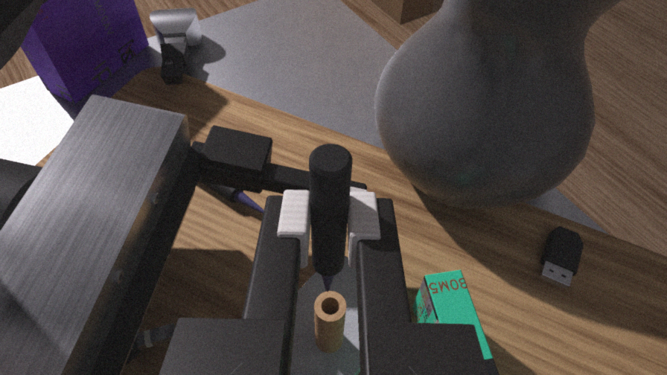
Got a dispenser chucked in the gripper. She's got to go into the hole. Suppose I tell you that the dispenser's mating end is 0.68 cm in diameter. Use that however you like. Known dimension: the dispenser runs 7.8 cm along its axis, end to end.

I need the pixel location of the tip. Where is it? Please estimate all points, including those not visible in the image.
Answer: (327, 289)
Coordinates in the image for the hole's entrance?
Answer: (330, 305)
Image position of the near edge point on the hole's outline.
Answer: (330, 314)
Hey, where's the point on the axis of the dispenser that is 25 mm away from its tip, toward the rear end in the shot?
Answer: (328, 258)
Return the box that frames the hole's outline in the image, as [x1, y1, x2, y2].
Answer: [321, 297, 339, 314]
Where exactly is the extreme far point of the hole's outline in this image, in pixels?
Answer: (330, 297)
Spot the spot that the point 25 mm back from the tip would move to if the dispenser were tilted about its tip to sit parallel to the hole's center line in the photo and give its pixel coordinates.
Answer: (328, 258)
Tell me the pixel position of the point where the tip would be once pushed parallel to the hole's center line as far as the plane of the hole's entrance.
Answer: (327, 302)
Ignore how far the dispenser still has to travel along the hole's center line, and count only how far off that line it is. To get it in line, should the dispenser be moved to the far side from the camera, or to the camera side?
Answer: To the camera side, 1.3 mm.
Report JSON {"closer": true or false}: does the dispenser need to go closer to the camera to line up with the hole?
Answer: {"closer": true}
